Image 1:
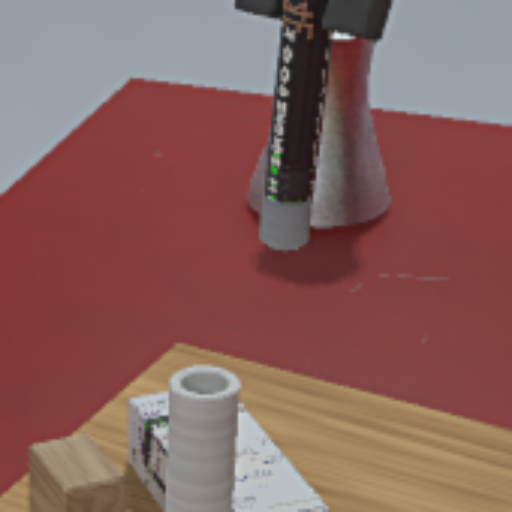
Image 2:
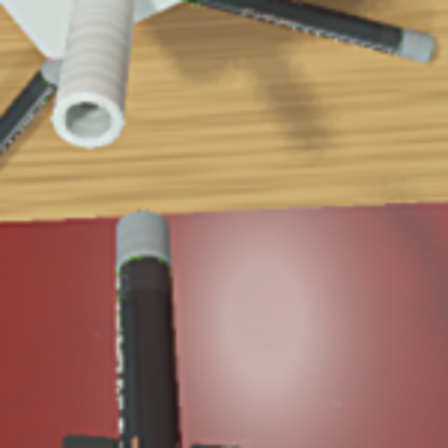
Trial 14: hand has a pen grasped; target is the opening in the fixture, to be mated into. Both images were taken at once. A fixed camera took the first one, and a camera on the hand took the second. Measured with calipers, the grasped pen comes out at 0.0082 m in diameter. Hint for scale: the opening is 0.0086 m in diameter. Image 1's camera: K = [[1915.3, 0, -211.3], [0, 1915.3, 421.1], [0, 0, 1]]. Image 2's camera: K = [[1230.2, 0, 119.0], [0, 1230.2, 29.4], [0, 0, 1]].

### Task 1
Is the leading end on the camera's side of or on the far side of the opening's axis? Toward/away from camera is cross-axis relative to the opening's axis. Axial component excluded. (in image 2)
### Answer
camera's side

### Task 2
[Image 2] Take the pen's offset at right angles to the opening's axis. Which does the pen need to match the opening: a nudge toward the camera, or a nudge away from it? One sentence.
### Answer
It needs a nudge away from the camera.
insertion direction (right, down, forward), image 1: [0.07, 0.86, 0.50]

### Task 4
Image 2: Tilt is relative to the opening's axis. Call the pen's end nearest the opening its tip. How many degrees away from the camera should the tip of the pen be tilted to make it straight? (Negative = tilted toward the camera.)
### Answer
3°

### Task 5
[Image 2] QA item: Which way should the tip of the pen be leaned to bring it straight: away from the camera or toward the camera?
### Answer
The tip should be leaned 3° away from the camera.
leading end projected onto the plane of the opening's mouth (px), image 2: [151, 103]
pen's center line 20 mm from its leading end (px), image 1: [295, 135]
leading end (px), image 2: [142, 224]
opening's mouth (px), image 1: [204, 381]
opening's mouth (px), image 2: [87, 122]
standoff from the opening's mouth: 29.0 mm
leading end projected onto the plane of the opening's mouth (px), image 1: [273, 390]

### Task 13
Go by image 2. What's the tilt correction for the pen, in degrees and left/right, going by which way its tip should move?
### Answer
5° right

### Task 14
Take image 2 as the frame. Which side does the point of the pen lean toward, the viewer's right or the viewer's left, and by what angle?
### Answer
The viewer's left, 5°
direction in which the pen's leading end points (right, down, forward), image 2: [-0.01, -0.63, 0.77]
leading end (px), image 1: [283, 241]
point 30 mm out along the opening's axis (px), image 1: [211, 229]
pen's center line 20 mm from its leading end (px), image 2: [146, 331]
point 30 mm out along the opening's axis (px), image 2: [70, 247]

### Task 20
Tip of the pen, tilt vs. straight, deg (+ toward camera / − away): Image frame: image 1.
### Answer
-5°

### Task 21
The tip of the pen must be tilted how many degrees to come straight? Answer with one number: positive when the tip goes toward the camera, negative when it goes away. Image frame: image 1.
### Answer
+5°
